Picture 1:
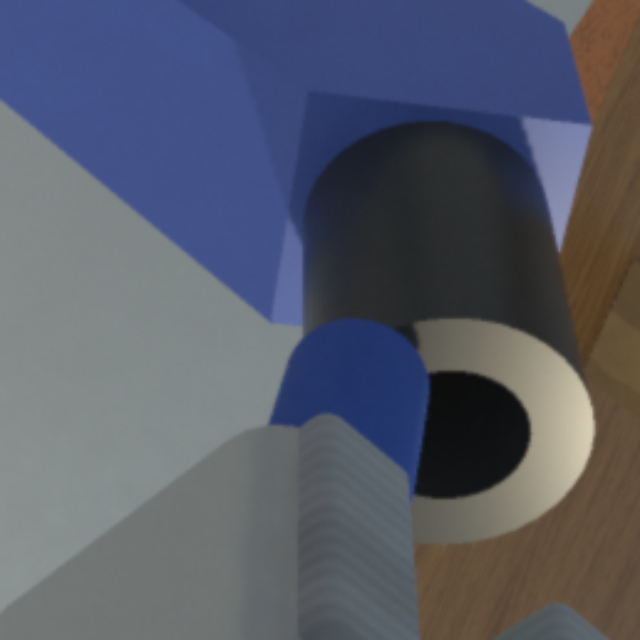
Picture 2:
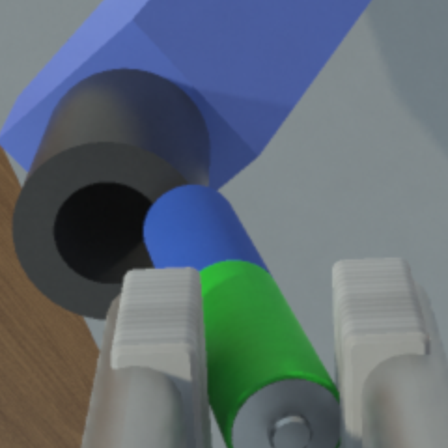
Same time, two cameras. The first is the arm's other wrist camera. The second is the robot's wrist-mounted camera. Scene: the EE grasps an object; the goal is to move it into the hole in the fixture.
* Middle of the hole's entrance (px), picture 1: (447, 436)
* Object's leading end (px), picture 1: (357, 381)
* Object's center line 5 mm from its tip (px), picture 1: (349, 414)
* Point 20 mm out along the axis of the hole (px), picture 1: (468, 631)
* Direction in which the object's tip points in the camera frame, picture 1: [0.14, -0.38, 0.91]
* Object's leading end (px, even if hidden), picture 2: (189, 227)
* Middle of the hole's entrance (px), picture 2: (108, 233)
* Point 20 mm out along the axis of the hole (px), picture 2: (91, 312)
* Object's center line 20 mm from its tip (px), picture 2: (227, 304)
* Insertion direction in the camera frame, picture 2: [0.01, -0.41, 0.91]
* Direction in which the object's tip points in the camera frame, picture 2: [-0.21, -0.40, 0.89]
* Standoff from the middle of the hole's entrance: 1.2 mm
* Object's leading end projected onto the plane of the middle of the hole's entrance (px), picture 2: (190, 223)
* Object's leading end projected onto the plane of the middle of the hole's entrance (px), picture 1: (357, 371)

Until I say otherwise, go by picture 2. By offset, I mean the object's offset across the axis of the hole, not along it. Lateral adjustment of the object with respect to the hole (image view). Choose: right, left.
Left

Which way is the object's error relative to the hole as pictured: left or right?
Right

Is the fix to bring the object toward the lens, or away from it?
Away from the lens, 2.7 mm.
